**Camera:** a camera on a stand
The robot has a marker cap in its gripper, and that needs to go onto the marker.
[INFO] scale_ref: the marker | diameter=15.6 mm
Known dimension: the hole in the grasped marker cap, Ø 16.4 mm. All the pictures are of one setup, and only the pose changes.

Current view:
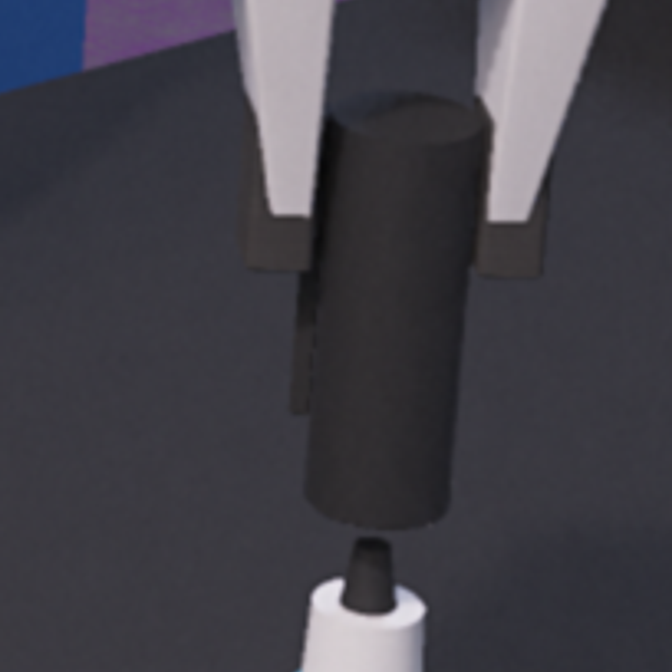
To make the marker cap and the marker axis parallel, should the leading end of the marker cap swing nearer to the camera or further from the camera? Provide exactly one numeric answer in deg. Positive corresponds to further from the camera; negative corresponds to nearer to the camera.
0
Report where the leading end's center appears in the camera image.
(376, 499)
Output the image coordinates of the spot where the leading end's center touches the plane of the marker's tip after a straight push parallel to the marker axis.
(372, 544)
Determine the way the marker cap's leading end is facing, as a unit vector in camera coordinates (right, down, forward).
[-0.01, 0.96, 0.28]
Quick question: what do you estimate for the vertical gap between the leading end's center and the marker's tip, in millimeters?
6.3 mm

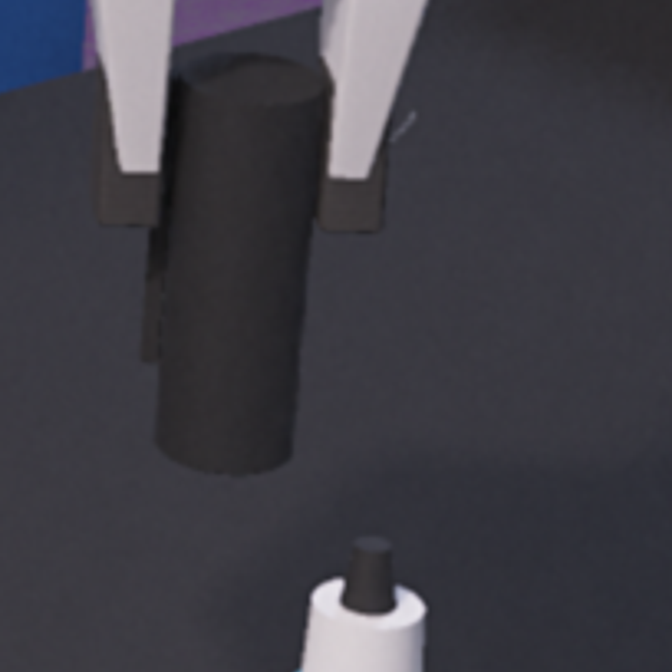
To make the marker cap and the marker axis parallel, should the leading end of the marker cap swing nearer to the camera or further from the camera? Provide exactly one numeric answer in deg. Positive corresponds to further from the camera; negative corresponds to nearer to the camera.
-1
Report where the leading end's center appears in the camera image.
(223, 445)
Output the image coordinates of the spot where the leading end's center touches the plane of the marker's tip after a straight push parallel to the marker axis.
(222, 460)
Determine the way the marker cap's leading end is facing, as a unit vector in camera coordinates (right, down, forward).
[-0.02, 0.96, 0.29]
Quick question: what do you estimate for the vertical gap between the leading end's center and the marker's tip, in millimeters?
2.1 mm

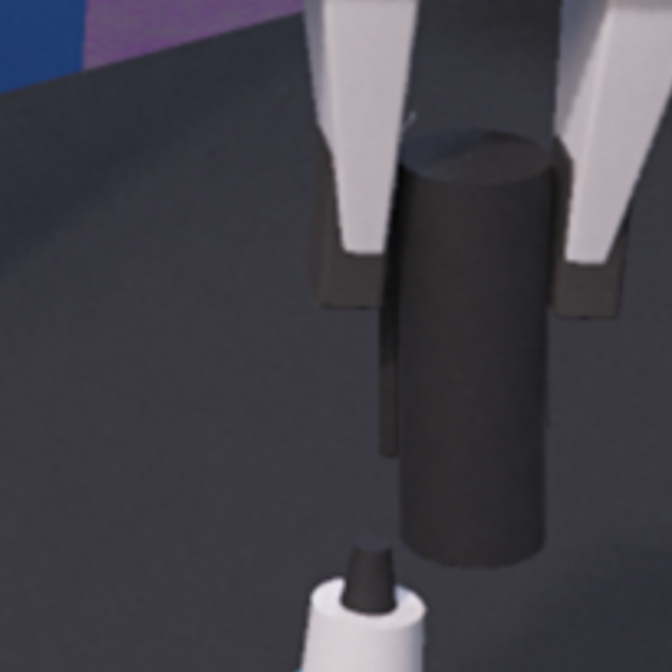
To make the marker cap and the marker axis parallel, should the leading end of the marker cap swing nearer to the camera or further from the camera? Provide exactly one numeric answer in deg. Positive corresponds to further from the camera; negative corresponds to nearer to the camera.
-1
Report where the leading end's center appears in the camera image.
(472, 536)
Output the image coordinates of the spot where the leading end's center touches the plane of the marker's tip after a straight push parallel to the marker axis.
(471, 548)
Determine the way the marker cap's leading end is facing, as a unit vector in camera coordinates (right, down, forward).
[0.06, 0.96, 0.28]
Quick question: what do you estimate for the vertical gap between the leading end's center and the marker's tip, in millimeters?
1.6 mm

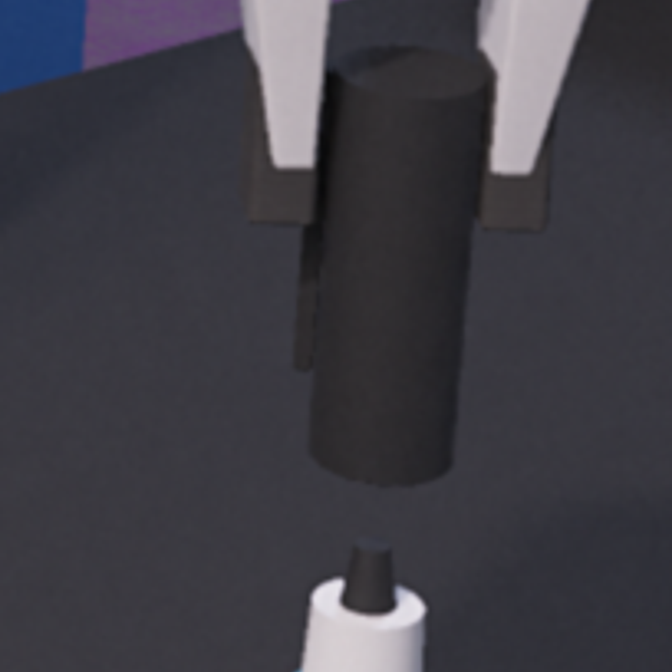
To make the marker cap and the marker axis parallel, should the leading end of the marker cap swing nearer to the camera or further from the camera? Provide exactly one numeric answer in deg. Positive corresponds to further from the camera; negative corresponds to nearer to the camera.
0
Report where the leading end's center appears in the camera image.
(380, 455)
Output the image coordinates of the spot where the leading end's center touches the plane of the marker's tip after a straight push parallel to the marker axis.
(373, 544)
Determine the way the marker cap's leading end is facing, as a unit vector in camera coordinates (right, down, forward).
[-0.01, 0.96, 0.28]
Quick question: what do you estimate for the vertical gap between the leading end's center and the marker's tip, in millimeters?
12.6 mm

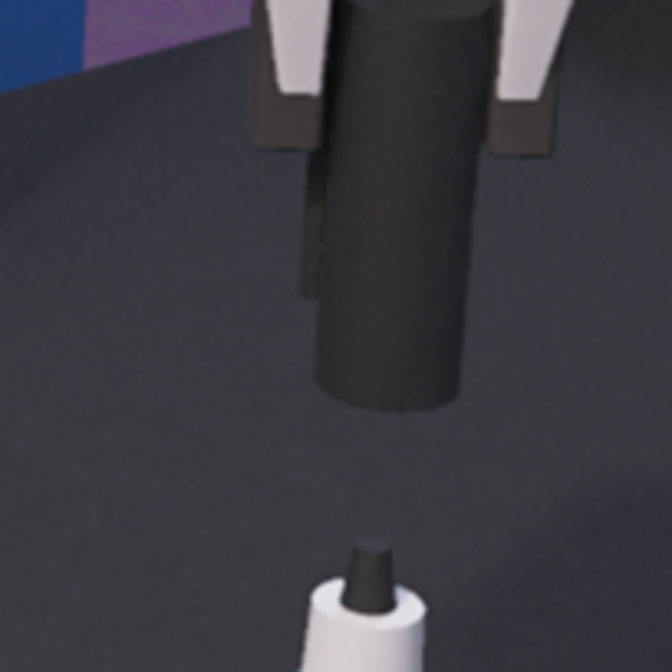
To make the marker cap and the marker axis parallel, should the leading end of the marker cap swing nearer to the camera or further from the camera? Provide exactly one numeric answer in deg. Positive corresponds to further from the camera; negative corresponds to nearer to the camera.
0
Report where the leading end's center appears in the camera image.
(386, 383)
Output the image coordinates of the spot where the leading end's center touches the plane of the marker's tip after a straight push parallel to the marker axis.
(373, 545)
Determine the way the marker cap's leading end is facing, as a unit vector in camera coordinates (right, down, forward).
[-0.01, 0.96, 0.27]
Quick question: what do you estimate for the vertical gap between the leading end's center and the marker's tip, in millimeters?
22.8 mm
